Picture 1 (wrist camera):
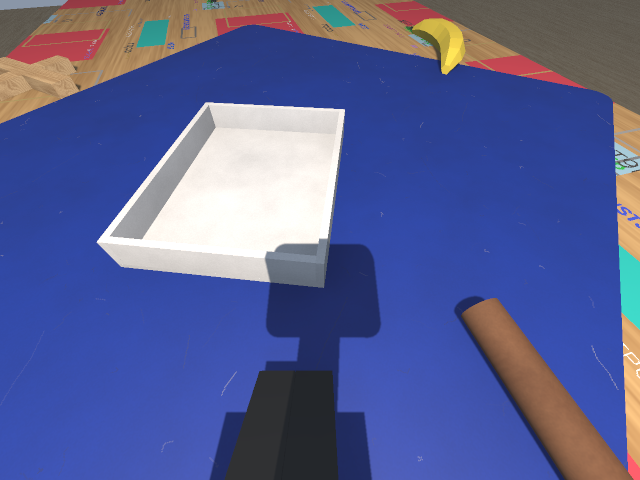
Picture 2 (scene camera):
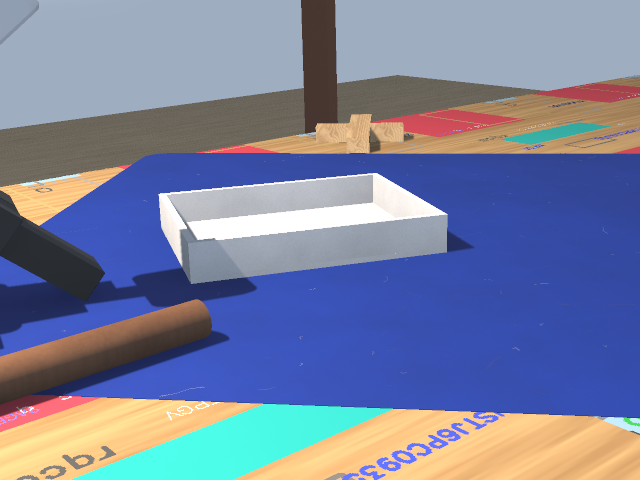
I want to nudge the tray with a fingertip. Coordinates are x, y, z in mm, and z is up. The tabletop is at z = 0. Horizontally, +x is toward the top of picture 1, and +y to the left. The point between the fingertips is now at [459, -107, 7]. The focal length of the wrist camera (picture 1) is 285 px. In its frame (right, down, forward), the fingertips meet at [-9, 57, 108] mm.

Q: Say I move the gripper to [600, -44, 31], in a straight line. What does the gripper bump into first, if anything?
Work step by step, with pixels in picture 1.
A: Path of the gripper's tip: [296, 389] to [204, 131]
Height above the table: 7 mm to 31 mm
After 49 mm, a finger hits the tray at [284, 260].
Answer: The tray
